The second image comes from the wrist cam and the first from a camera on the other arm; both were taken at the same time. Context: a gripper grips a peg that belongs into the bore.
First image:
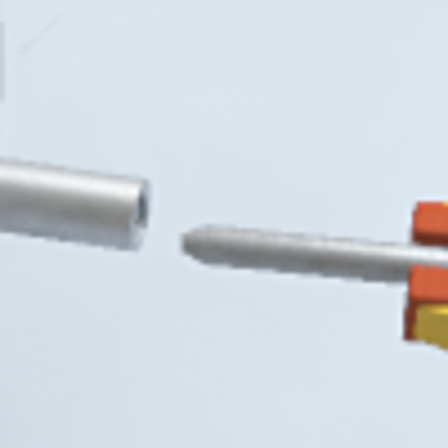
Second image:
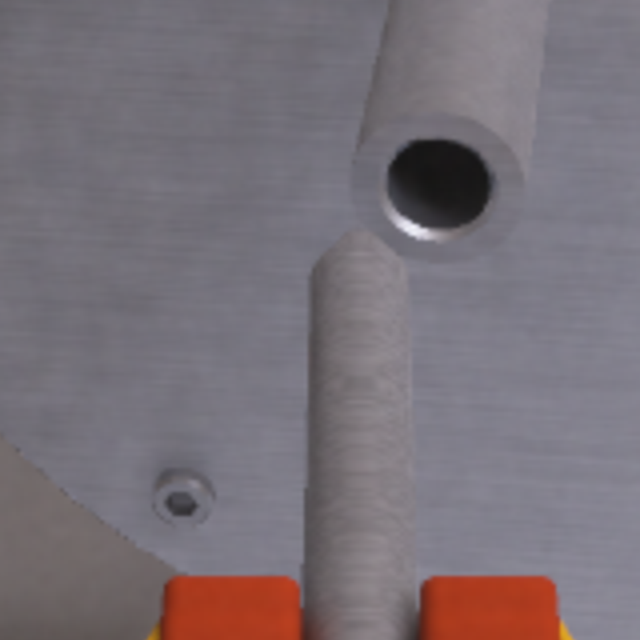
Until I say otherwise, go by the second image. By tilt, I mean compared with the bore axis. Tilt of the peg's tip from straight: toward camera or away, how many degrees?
Toward, 2°
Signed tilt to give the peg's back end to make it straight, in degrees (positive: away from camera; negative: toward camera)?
-2°
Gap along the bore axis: 6 mm
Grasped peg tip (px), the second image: (360, 247)
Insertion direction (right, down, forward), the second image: [0.11, -0.59, 0.80]
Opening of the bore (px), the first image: (141, 215)
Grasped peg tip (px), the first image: (181, 242)
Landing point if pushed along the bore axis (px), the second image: (373, 186)
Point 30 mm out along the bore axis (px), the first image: (373, 249)
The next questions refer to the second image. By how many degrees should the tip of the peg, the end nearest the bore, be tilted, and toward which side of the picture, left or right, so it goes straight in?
7° to the right
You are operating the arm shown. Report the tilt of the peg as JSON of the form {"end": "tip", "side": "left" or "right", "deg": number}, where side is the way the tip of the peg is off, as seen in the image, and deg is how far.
{"end": "tip", "side": "left", "deg": 7}
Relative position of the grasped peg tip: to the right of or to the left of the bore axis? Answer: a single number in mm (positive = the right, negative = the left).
-4
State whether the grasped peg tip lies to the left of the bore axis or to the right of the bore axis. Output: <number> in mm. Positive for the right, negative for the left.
-4
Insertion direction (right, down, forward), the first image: [-0.95, -0.14, 0.28]
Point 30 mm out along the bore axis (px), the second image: (377, 534)
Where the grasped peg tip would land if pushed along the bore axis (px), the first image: (134, 235)
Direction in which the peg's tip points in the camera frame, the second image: [0.00, -0.63, 0.77]
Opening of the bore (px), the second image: (437, 189)
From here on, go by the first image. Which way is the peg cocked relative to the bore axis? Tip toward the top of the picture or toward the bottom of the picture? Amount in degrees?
3 degrees down
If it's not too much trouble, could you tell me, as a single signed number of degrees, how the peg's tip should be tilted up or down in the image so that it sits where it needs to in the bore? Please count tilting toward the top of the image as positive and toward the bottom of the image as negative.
+3°
